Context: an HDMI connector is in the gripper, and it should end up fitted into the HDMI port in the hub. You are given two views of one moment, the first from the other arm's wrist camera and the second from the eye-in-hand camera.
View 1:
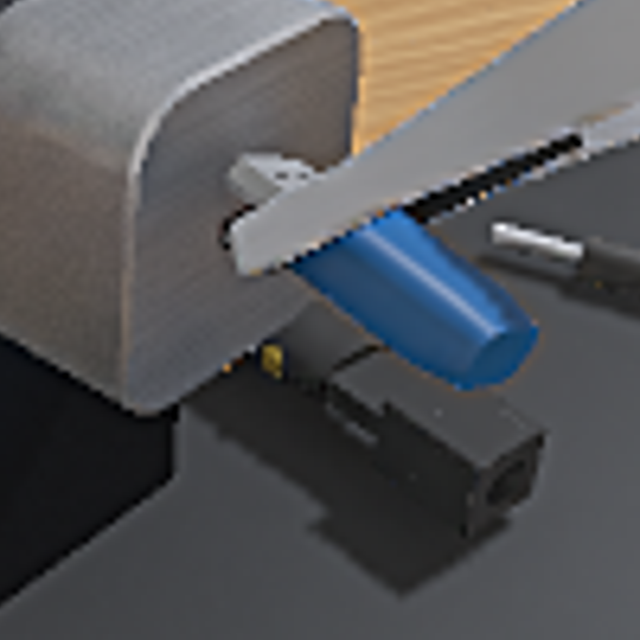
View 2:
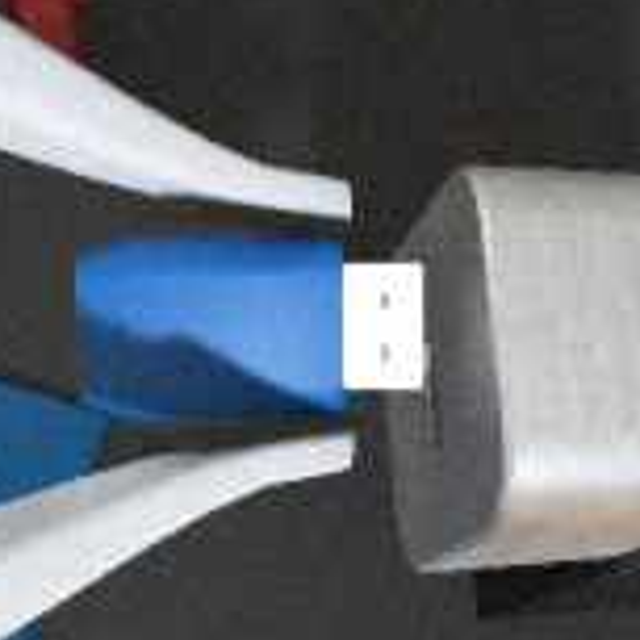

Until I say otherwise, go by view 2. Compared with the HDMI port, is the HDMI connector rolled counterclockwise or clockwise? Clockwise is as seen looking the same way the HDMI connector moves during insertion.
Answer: Clockwise
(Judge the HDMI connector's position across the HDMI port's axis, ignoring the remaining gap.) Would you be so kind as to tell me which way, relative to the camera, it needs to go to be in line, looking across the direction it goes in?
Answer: Away from the camera
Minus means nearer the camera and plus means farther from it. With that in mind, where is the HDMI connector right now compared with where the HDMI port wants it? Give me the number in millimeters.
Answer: -9 mm
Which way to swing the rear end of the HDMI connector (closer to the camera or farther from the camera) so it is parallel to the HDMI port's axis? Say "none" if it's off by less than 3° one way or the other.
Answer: Closer
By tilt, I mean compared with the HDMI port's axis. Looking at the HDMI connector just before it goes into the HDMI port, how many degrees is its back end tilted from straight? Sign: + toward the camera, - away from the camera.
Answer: -11°
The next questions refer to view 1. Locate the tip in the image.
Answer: [257, 172]
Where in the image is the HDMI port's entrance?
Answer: [259, 216]
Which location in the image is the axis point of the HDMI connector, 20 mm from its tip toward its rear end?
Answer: [387, 270]
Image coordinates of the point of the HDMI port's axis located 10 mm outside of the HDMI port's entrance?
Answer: [324, 249]
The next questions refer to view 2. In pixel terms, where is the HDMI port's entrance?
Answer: [432, 400]
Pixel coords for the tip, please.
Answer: [421, 323]
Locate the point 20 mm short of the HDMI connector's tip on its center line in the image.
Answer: [242, 326]
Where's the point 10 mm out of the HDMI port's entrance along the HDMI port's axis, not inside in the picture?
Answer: [351, 402]
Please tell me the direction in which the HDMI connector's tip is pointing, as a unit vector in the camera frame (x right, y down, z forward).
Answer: [0.96, -0.02, 0.27]
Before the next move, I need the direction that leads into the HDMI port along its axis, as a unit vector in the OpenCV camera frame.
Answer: [0.90, 0.00, 0.44]
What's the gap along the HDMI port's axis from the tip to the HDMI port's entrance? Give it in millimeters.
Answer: 4 mm
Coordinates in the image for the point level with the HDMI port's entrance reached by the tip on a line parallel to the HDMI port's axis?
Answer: [453, 323]
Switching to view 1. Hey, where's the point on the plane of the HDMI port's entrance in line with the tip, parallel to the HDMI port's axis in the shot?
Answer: [232, 160]
